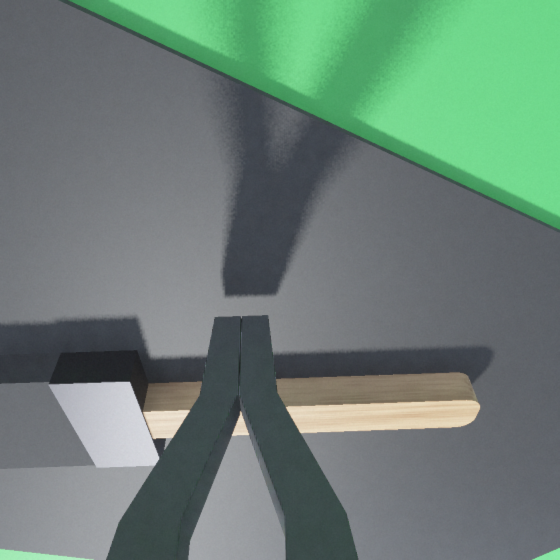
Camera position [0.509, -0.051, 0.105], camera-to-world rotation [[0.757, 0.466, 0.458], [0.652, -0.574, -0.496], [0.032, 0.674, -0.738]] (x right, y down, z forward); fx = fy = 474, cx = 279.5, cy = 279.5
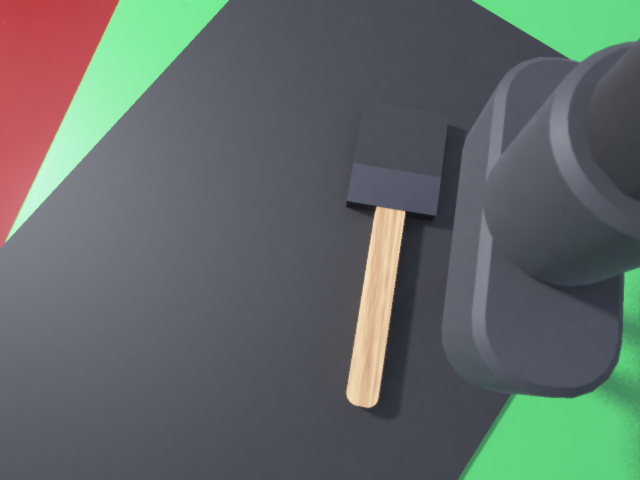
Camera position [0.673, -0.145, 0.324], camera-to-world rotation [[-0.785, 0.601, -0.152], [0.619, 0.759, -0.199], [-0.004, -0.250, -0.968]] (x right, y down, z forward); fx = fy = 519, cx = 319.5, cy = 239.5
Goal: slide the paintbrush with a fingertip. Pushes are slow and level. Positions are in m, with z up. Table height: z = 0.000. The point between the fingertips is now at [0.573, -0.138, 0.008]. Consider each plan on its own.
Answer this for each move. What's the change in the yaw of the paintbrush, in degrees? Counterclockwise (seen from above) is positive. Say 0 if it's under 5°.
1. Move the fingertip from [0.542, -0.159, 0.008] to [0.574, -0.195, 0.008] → 0
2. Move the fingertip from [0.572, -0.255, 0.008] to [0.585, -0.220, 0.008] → 0
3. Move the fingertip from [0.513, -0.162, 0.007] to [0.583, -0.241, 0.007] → 33
